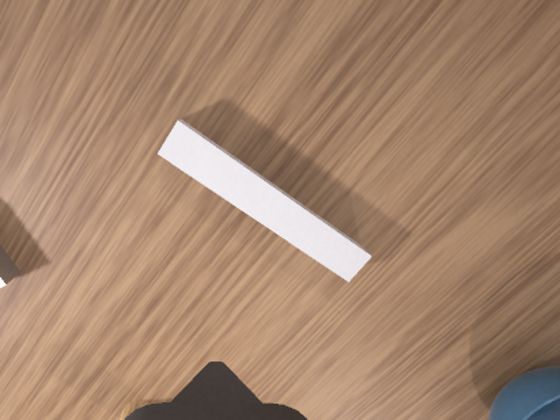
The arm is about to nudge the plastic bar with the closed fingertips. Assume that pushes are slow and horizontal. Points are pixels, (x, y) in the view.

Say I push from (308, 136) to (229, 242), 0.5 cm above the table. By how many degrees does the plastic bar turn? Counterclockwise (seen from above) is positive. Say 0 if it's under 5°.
34
